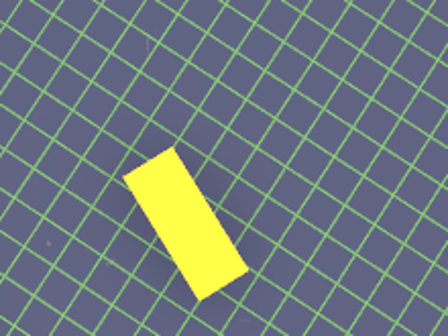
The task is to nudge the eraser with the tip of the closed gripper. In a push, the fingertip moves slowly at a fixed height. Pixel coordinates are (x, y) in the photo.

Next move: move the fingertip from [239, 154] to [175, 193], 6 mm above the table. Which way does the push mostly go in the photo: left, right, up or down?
left

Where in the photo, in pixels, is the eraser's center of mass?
[185, 223]

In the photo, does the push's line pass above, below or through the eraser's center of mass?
Above it

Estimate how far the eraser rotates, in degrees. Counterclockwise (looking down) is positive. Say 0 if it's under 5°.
28
